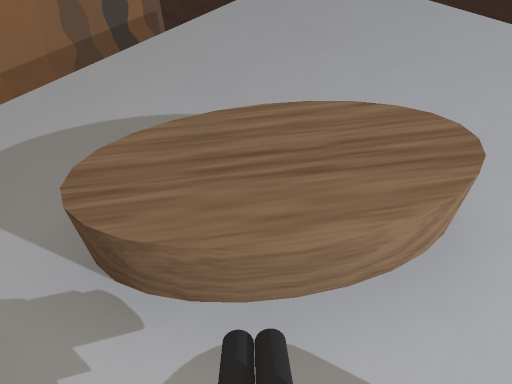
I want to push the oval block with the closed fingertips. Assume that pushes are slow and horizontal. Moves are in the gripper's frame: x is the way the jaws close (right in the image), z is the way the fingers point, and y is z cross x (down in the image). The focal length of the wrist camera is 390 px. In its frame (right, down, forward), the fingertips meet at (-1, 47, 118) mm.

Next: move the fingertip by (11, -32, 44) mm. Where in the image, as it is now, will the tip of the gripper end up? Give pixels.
(276, 206)

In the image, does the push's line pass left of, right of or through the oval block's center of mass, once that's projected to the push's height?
Through it

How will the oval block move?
It slides along with almost no turn.
